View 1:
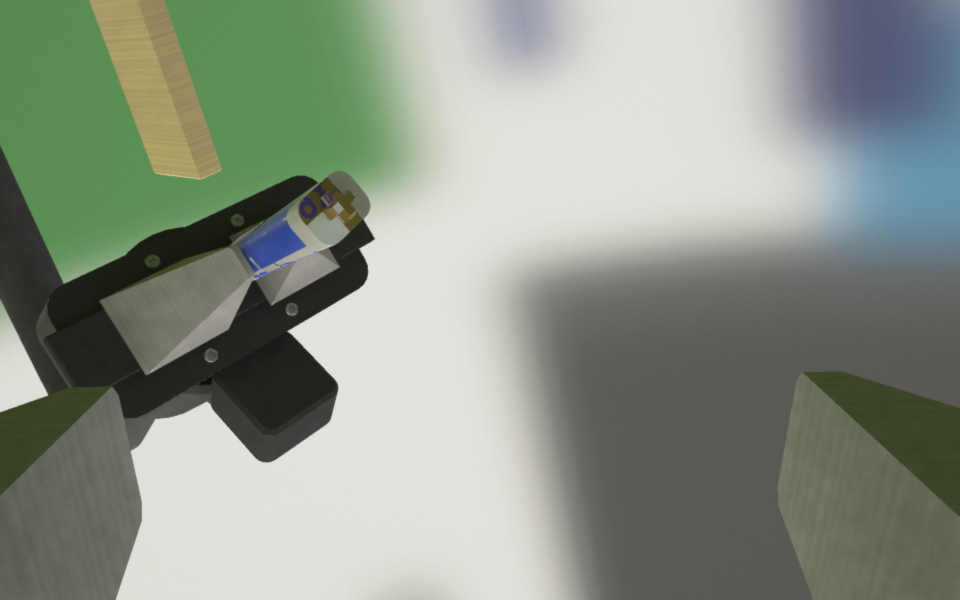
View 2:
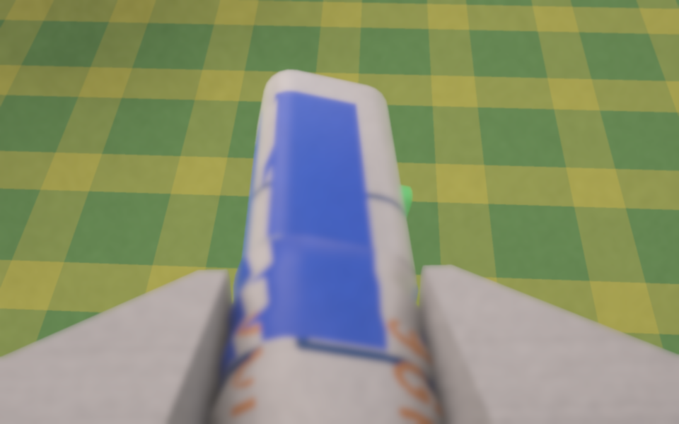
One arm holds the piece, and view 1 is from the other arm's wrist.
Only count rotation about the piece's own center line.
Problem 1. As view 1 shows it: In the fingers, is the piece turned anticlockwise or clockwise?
Anticlockwise
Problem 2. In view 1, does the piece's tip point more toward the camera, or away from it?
Toward
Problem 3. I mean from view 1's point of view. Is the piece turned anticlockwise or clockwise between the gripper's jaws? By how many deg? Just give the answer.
13° anticlockwise
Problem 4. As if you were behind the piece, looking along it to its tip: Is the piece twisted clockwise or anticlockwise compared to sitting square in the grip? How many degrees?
13° clockwise
